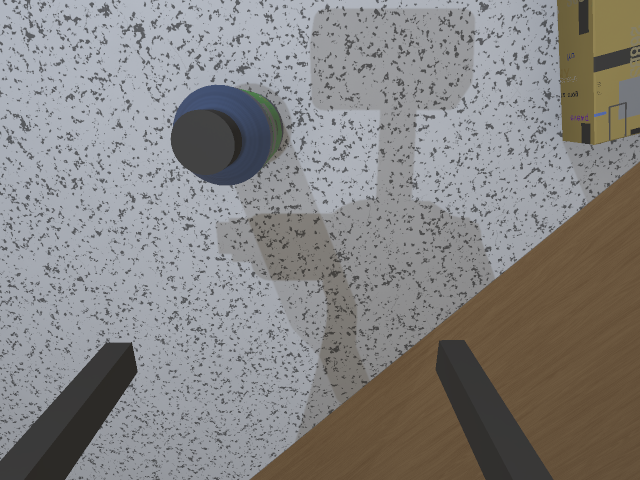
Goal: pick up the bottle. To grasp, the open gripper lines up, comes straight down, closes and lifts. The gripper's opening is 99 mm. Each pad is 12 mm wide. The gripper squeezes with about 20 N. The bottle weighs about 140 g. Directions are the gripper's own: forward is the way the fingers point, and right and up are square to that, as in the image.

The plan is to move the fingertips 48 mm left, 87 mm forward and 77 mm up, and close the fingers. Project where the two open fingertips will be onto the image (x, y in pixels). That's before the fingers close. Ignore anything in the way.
(90, 106) and (299, 106)

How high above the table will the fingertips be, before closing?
98 mm

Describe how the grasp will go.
It slips out as the fingers close.

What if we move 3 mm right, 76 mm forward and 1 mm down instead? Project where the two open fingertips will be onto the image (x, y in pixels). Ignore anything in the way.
(208, 267) and (399, 266)

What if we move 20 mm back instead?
(102, 401) and (458, 398)

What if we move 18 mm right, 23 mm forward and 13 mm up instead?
(206, 289) and (469, 288)
